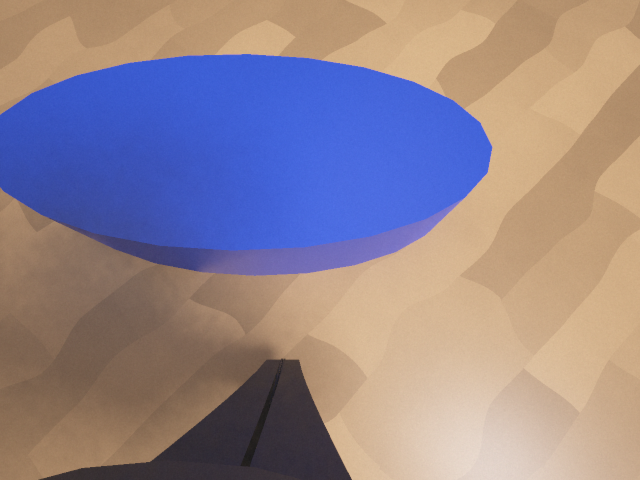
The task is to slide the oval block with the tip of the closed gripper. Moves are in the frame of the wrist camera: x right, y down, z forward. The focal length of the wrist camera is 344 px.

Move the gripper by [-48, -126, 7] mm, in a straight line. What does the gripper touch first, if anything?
The oval block

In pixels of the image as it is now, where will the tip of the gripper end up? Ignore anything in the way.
[149, 19]

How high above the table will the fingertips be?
42 mm
